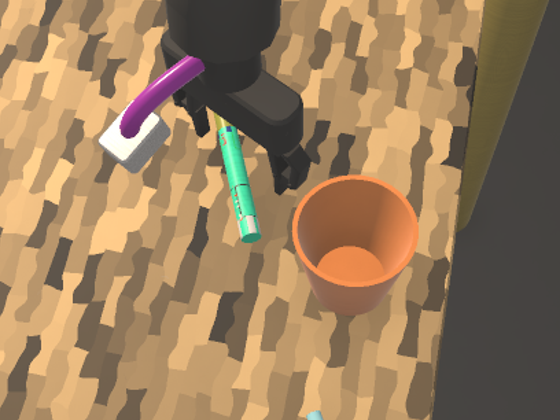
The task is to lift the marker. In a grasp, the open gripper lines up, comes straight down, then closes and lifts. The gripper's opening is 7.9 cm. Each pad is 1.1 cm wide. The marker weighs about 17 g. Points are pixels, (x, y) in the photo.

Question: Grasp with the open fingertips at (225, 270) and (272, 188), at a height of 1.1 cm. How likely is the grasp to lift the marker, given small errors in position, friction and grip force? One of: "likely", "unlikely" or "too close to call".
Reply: too close to call
